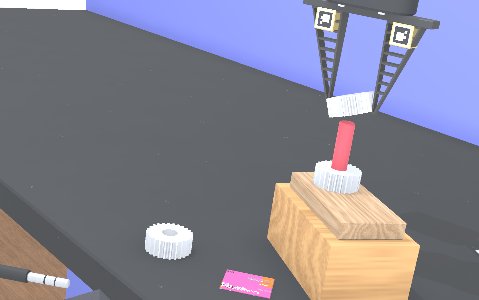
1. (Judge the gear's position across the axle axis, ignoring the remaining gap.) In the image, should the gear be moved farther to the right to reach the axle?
No
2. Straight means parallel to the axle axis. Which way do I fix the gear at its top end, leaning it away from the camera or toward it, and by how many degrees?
Toward the camera, 8°
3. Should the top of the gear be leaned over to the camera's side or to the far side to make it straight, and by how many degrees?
To the camera's side, 8 degrees.
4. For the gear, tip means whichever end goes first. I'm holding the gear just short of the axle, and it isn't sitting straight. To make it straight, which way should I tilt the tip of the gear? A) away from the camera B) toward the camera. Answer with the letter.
A
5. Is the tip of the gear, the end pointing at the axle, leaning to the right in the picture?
Yes
